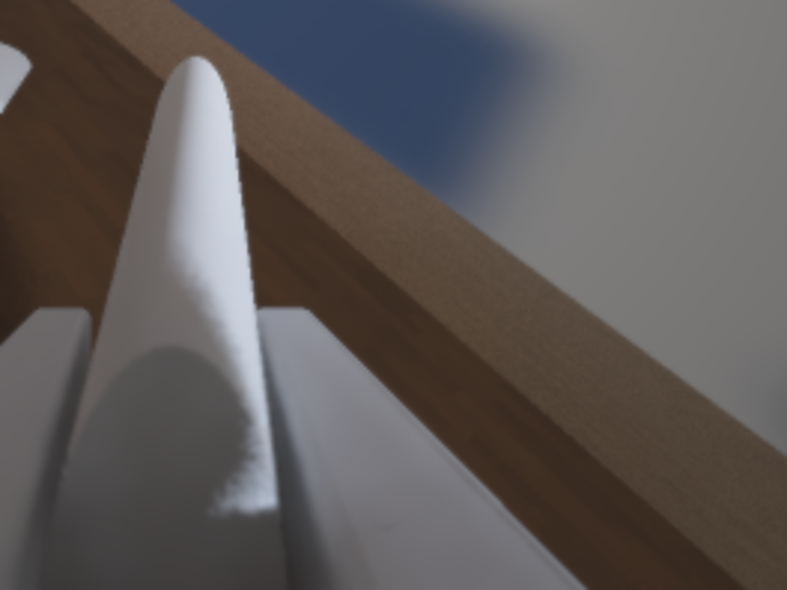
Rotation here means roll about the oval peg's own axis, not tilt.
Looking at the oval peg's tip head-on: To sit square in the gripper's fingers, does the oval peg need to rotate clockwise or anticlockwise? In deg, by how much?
3° clockwise
